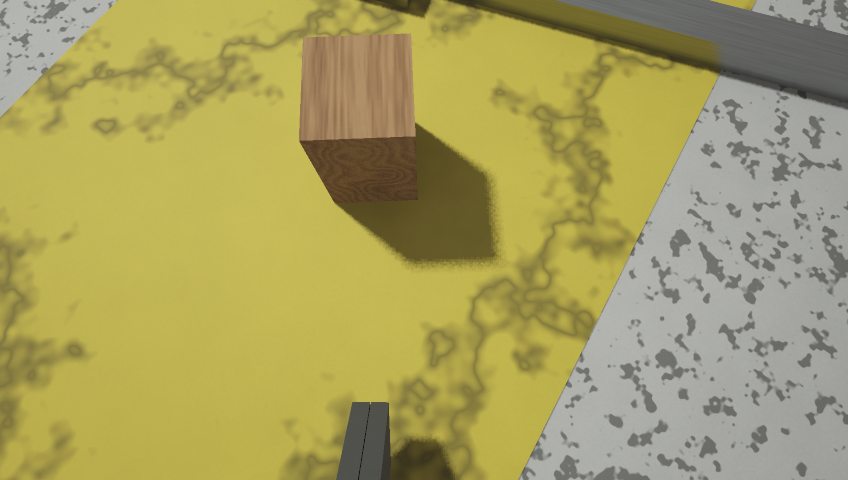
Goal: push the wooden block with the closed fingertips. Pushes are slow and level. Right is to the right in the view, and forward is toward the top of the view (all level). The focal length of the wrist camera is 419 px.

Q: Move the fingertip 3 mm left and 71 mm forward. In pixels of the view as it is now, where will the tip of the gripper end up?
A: [370, 172]

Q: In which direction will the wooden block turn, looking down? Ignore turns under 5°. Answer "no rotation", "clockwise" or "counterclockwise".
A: no rotation
